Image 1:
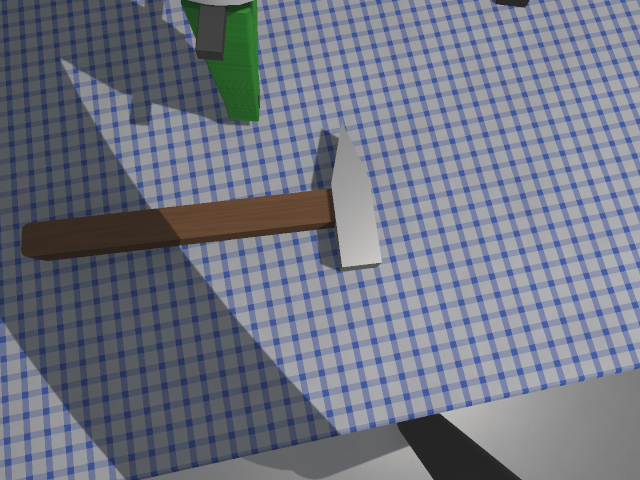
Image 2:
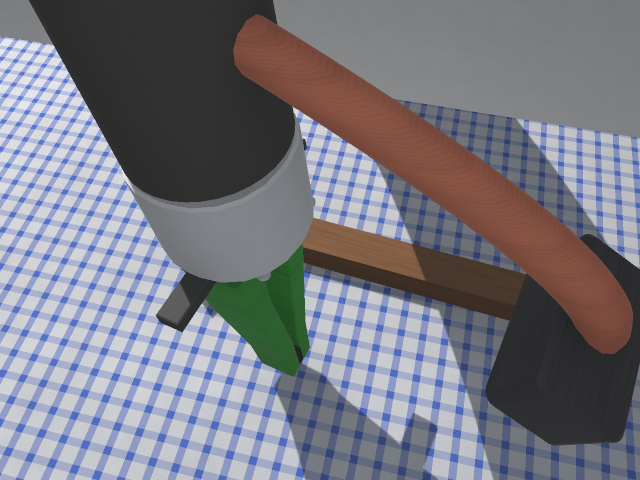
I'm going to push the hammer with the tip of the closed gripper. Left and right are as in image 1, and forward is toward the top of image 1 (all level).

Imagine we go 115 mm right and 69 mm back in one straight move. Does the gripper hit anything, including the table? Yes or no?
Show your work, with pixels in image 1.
Path of the gripper's tip: (244, 107) to (417, 205)
Height above the table: 16 mm to 16 mm
After 59 mm, a finger hits the hammer at (335, 158).
Answer: Yes
